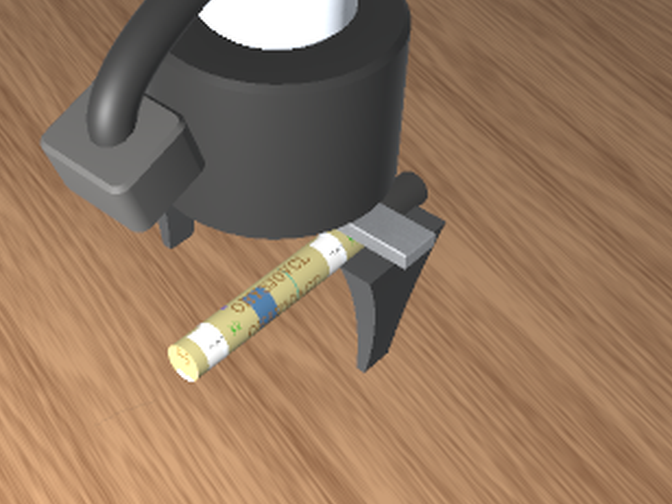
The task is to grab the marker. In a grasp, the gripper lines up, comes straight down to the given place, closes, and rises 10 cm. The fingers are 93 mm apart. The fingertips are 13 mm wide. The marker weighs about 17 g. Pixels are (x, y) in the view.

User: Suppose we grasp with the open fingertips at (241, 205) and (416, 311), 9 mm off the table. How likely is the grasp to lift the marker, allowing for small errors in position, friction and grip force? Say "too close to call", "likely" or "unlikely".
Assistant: likely
